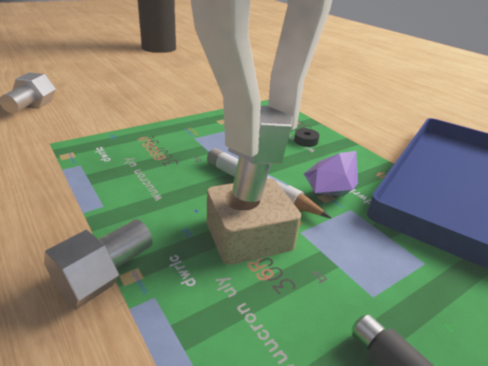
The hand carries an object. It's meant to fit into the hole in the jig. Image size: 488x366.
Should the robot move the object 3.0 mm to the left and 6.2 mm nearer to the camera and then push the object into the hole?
No. That move goes the wrong way. Tilt the object's top 7° to the left and 7° nearer to the camera, pivoting on its lower end. Move the object 3.0 mm to the left and 6.2 mm further from the camera. Then push it straight in.
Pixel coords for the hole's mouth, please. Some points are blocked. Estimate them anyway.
(242, 199)
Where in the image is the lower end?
(247, 193)
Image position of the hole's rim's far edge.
(243, 188)
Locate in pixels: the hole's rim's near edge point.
(241, 210)
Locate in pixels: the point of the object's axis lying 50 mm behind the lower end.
(263, 119)
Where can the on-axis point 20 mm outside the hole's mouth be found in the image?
(244, 174)
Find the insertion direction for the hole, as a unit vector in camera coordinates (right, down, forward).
[-0.06, 0.83, 0.56]
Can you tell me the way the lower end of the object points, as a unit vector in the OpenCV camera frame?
[-0.19, 0.87, 0.46]
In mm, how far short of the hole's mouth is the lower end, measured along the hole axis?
9.5 mm
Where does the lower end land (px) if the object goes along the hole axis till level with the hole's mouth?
(246, 205)
